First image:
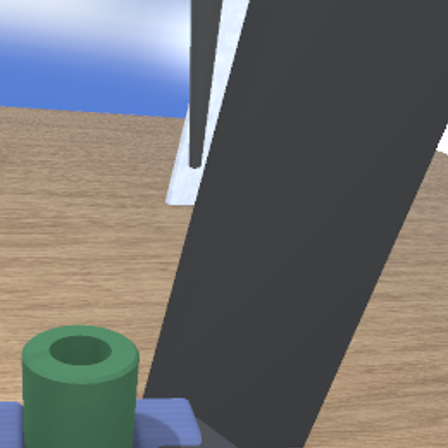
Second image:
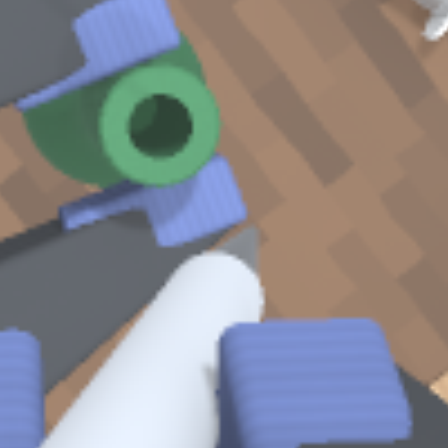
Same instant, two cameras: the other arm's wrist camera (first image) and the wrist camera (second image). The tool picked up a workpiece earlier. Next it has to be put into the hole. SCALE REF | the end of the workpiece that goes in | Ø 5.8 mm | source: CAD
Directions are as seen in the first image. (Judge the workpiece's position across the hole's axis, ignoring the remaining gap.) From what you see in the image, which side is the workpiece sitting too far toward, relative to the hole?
The right

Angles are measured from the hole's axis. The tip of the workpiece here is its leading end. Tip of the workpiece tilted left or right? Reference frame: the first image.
Right

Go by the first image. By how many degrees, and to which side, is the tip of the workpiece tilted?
2.8° to the right

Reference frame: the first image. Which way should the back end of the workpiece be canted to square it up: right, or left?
It should be canted right.

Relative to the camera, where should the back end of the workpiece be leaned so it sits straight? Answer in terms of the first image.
Away from the camera

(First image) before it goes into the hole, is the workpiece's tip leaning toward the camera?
no

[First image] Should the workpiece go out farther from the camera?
No

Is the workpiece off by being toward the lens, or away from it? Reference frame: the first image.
Away from the lens, 5 mm.
